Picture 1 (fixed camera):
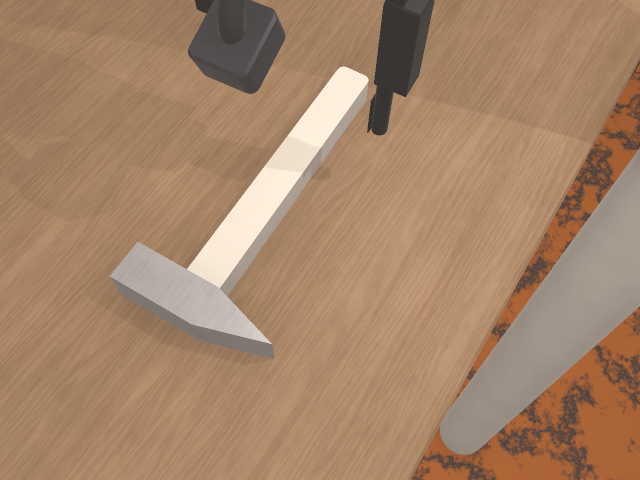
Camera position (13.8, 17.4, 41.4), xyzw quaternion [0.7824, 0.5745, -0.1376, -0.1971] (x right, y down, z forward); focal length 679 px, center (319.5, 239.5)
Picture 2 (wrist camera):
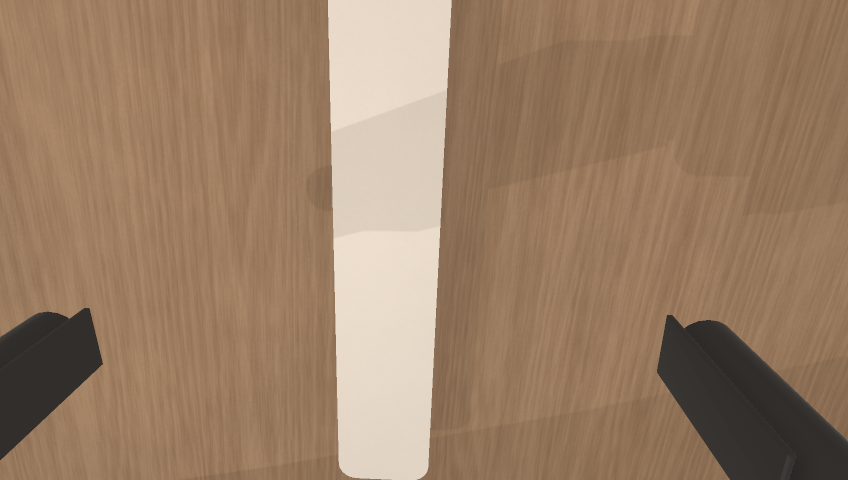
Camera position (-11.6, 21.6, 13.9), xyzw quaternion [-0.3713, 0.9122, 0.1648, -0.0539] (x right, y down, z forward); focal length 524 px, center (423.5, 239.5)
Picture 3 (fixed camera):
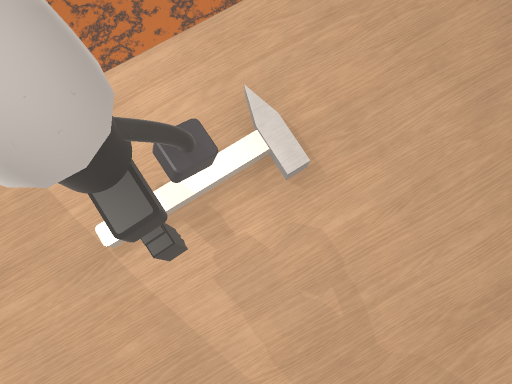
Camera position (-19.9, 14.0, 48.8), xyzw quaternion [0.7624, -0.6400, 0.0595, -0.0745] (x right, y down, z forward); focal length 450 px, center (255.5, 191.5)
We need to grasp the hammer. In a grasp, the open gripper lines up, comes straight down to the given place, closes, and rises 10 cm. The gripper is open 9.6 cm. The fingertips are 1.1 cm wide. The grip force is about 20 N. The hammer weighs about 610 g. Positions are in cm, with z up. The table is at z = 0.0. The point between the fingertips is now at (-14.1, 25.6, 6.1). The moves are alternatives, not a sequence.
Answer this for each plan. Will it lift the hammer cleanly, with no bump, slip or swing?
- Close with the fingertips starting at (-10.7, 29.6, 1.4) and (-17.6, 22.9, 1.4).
No.
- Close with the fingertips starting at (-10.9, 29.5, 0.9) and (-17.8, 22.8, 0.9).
No.
